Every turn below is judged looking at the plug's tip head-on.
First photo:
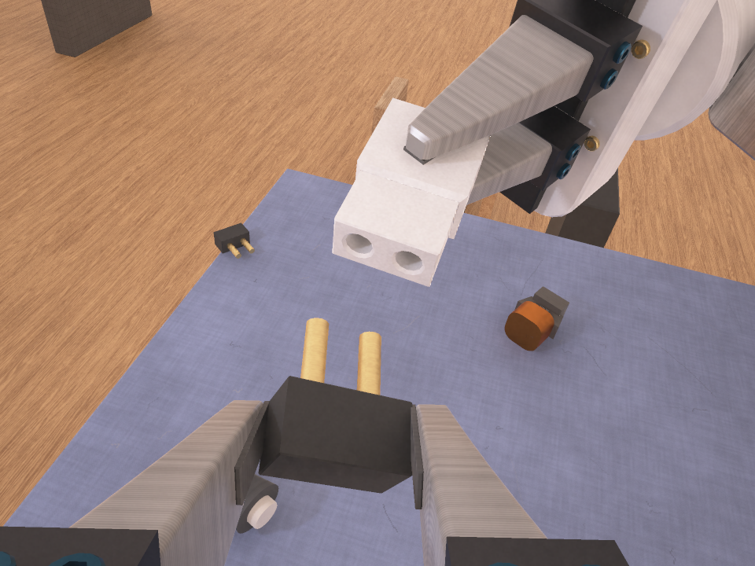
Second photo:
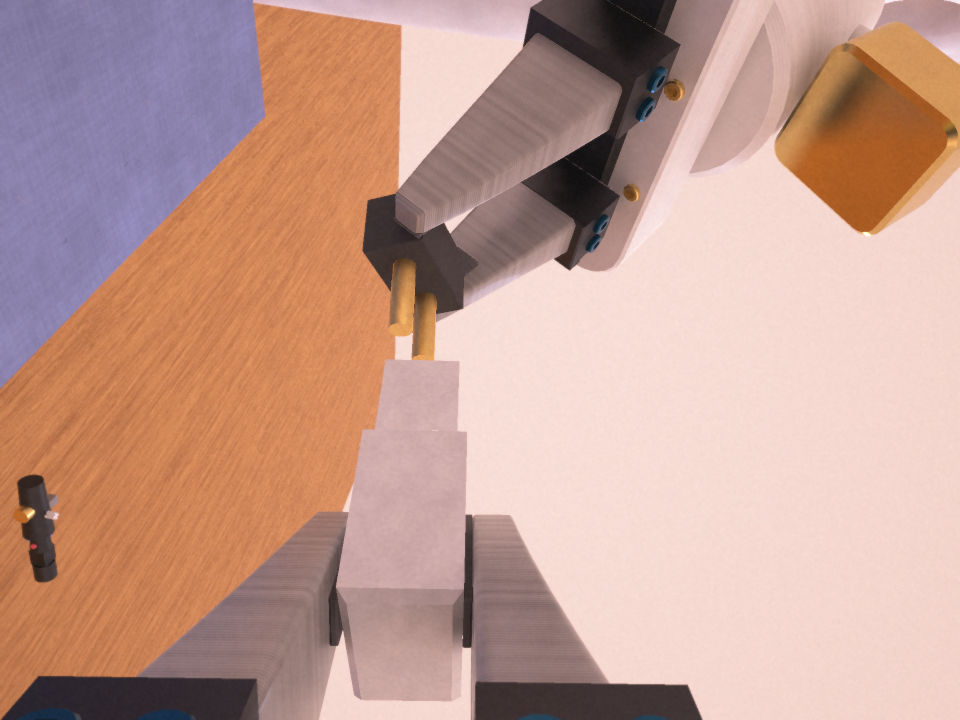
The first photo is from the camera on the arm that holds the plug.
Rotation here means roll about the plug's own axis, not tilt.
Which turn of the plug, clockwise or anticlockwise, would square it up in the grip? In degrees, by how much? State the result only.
clockwise, 25 degrees
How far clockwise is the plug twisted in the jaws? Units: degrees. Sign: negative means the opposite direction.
-25
